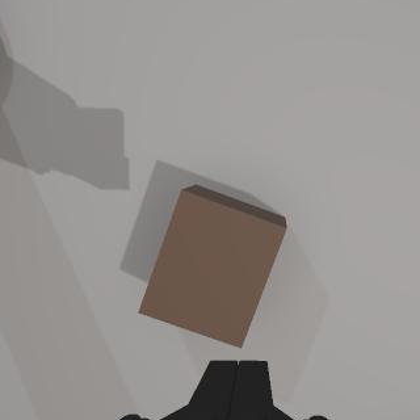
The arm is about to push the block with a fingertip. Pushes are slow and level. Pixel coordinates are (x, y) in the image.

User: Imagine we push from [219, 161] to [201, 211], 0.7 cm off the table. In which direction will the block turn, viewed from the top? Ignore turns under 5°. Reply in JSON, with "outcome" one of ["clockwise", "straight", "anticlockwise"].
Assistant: {"outcome": "anticlockwise"}
